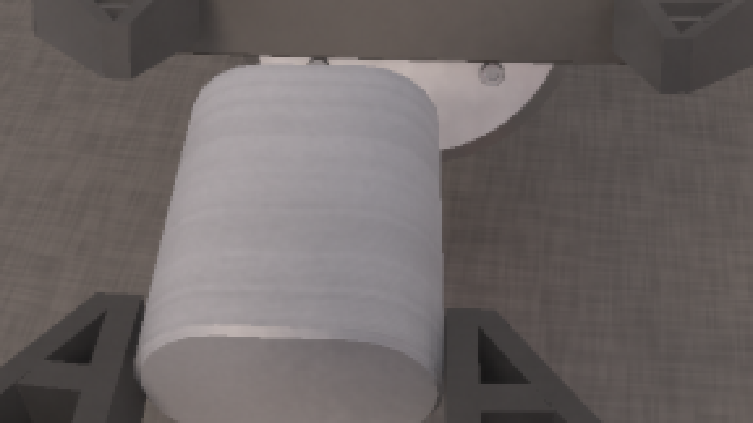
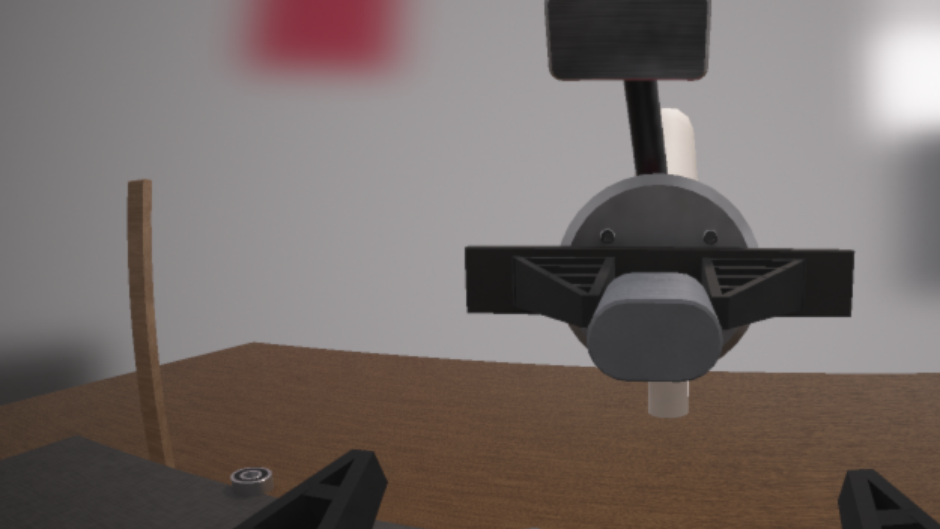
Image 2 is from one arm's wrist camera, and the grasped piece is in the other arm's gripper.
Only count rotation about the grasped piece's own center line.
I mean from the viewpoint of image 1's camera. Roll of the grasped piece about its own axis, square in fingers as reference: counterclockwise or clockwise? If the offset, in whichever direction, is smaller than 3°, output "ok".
ok

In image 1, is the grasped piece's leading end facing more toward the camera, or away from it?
Away
